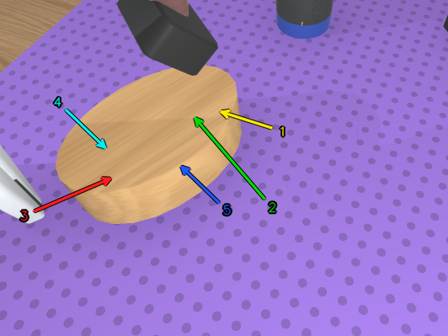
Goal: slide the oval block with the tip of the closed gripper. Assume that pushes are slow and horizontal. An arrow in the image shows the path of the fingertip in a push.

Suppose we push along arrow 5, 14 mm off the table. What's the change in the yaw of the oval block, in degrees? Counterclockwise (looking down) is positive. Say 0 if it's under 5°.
0
